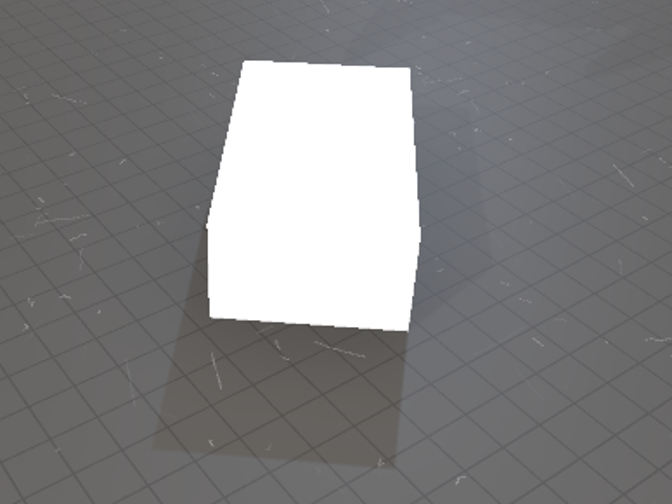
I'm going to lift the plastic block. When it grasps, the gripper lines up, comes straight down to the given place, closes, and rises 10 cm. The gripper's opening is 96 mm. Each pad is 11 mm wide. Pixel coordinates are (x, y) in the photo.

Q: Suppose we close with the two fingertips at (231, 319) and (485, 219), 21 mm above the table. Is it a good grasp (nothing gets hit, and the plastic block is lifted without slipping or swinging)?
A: No.
